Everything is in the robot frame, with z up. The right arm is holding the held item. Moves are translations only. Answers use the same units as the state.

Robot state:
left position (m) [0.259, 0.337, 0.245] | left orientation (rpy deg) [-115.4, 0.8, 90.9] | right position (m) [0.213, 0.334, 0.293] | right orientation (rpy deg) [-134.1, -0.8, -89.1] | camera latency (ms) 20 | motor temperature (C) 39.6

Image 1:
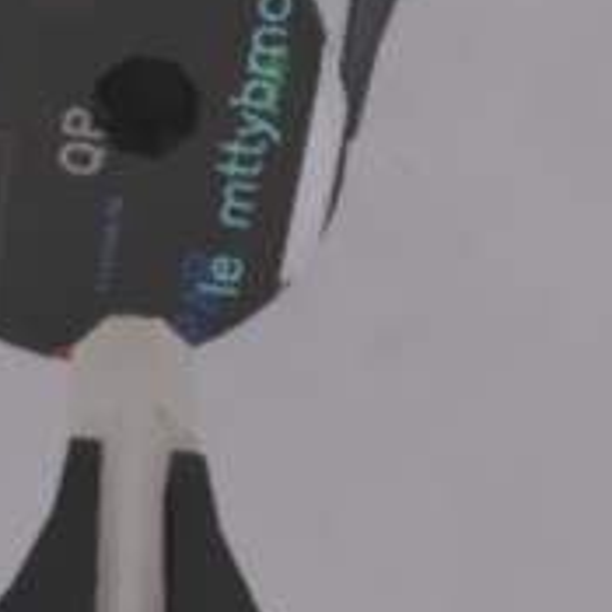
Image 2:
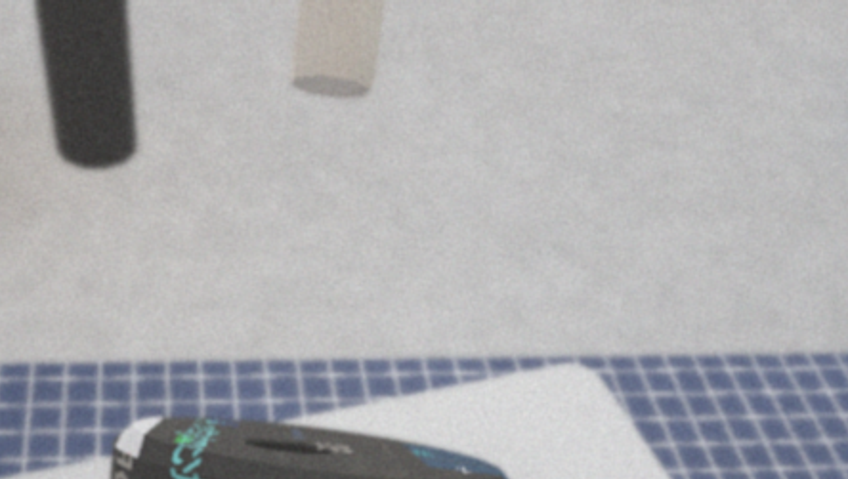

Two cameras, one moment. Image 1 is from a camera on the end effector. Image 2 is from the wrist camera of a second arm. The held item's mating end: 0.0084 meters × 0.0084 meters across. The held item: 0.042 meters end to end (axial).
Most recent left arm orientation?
[-115.4, 0.8, 90.9]
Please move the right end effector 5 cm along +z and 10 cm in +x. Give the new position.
[0.313, 0.334, 0.343]
